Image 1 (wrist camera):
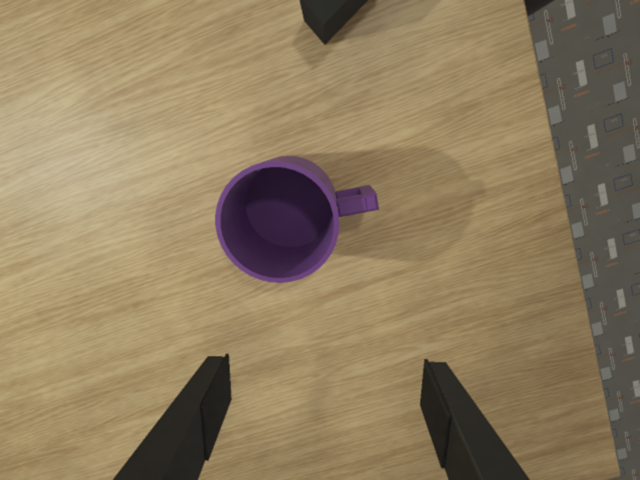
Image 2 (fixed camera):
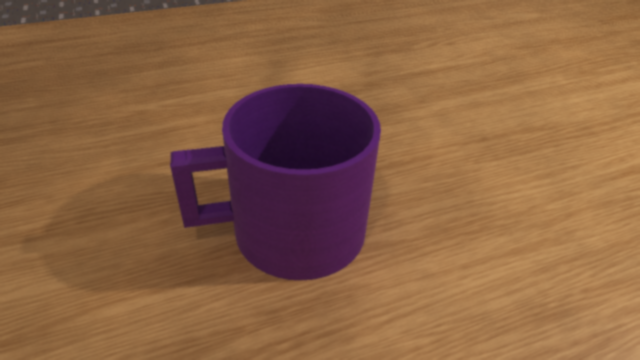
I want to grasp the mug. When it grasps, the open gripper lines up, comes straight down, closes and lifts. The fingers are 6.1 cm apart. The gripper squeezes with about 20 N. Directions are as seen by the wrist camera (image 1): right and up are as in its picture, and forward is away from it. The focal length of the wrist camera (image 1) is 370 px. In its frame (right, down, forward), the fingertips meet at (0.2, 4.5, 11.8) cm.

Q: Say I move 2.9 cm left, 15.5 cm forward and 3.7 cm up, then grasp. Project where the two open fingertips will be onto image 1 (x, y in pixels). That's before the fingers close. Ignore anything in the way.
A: (241, 249) and (323, 250)

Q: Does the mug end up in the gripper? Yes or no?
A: No
